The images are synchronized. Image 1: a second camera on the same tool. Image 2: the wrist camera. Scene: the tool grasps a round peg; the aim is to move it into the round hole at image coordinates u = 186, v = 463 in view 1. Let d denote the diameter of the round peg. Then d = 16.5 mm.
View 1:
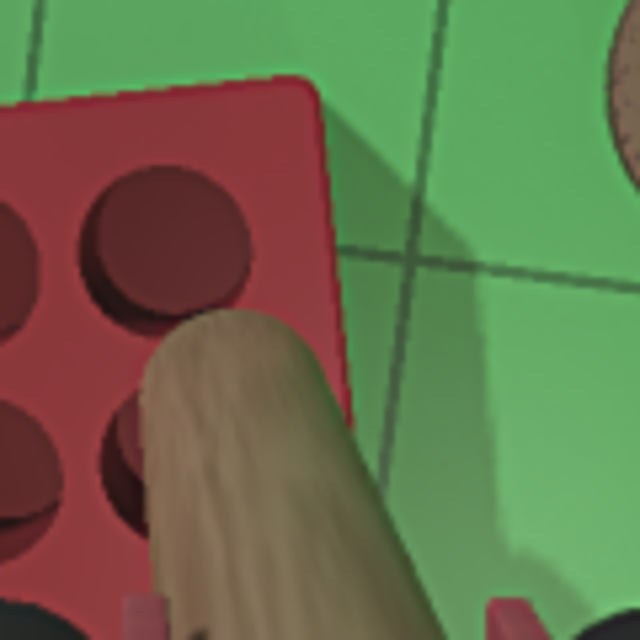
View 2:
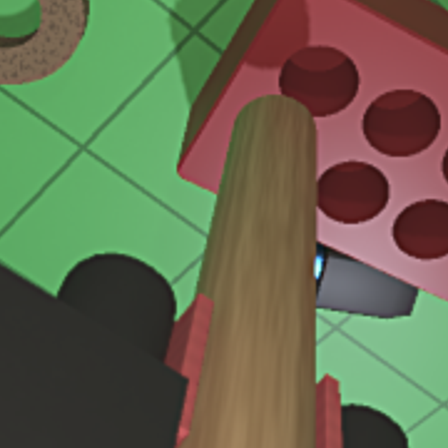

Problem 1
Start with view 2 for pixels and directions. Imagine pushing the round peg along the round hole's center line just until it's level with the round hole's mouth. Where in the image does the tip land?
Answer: [276, 98]

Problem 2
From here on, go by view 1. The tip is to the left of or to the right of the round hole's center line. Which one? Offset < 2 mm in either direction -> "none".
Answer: Right

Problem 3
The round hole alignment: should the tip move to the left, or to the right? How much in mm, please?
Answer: Left, 4.8 mm

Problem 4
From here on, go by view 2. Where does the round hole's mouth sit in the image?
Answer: [319, 81]

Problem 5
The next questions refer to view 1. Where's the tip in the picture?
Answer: [233, 400]

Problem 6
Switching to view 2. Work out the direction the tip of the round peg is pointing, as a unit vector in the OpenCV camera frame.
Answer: [0.00, -0.31, 0.95]

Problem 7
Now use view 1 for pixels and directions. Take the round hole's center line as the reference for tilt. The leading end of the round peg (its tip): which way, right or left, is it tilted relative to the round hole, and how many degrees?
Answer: Left, 5.0°

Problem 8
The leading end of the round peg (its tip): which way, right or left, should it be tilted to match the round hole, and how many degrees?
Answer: Right, 5.0°

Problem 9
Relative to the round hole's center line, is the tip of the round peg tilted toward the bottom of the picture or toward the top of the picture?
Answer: Up

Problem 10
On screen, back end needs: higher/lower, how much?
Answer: Higher, 5.5°

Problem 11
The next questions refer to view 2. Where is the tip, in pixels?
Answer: [274, 134]

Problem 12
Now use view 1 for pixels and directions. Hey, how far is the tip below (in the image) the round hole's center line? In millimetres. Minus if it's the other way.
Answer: -8.4

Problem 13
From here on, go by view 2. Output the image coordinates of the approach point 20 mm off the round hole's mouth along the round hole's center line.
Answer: [320, 131]

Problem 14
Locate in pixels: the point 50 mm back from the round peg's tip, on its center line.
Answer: [258, 276]

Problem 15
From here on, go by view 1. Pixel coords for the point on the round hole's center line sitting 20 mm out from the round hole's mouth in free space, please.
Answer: [175, 509]

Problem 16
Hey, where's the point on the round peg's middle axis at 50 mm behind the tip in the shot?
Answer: [287, 609]

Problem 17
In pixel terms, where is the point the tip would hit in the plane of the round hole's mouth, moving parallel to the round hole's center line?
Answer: [236, 376]

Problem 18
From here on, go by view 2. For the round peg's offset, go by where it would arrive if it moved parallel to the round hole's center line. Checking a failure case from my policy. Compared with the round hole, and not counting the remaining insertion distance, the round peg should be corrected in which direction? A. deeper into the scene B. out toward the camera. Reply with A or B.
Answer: B

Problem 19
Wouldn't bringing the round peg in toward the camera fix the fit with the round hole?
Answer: Yes
